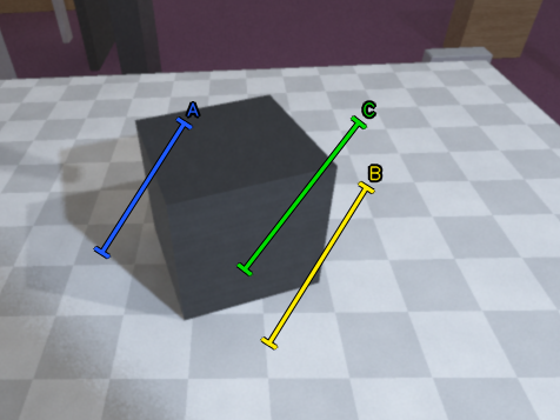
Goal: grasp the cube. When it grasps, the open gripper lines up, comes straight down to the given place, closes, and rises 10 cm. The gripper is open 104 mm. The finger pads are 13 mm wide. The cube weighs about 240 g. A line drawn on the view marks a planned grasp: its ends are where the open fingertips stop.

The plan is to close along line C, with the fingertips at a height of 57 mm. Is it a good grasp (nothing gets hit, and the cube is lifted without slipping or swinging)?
No.
